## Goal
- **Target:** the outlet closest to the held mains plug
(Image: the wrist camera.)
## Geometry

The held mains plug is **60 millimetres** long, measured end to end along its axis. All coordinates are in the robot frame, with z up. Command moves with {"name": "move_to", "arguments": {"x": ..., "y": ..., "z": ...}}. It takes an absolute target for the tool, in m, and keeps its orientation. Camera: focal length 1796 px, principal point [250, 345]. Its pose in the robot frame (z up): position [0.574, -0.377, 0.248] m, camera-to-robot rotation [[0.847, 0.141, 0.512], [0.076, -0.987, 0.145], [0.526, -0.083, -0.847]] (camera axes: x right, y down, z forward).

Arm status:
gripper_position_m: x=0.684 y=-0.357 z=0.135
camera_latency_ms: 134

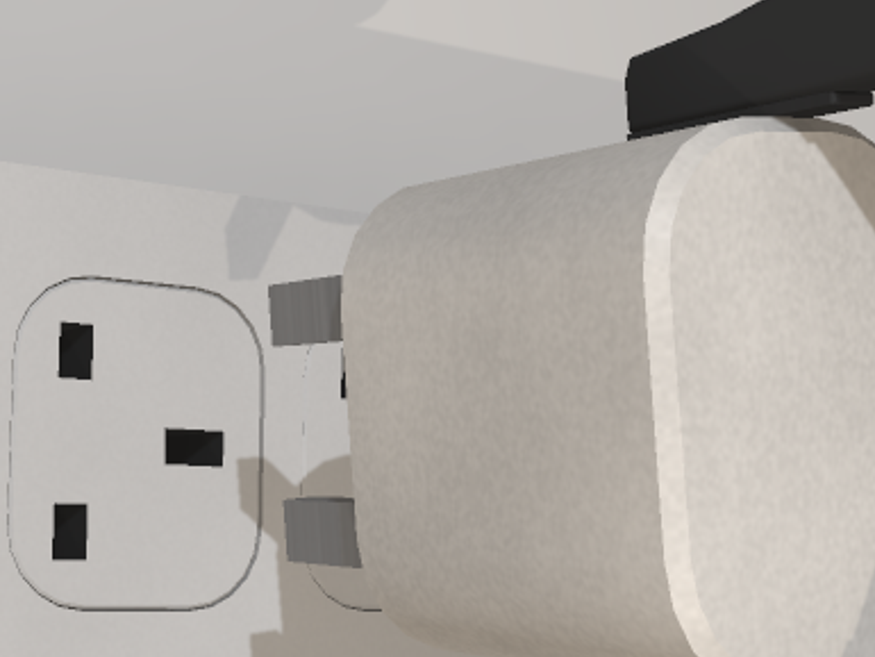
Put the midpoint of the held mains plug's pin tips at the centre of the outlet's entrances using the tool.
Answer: {"name": "move_to", "arguments": {"x": 0.680, "y": -0.359, "z": 0.093}}
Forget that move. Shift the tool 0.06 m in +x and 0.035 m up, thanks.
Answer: {"name": "move_to", "arguments": {"x": 0.744, "y": -0.357, "z": 0.170}}
